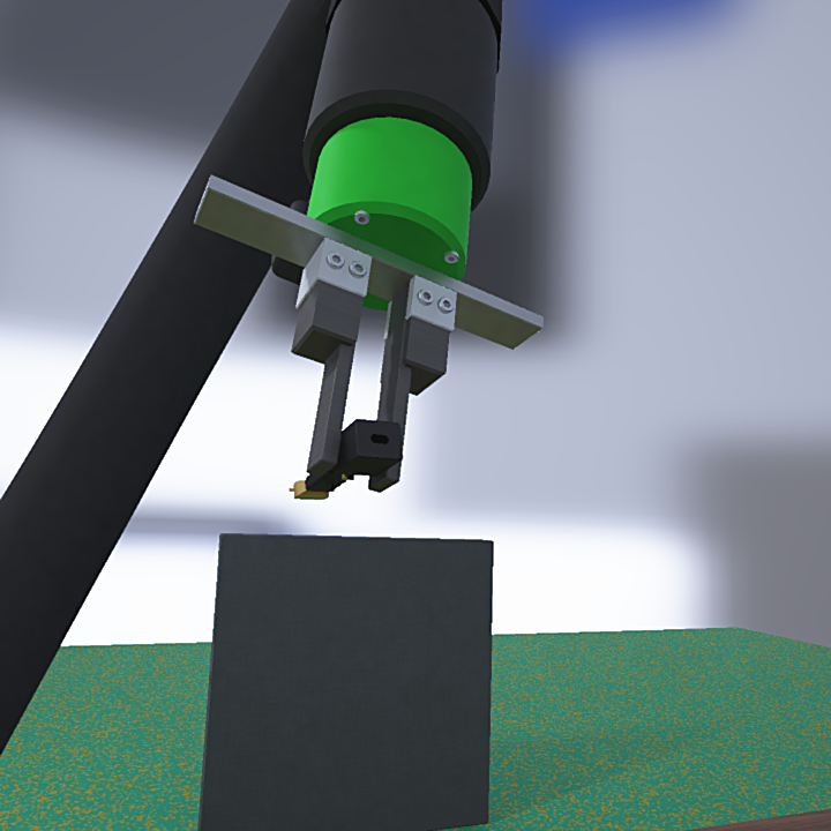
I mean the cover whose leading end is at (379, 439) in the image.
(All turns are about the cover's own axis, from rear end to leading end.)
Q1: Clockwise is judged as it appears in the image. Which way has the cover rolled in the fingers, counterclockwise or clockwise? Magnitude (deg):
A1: counterclockwise, 12 degrees
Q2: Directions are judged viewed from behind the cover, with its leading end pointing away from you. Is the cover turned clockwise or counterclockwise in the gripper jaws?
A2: clockwise
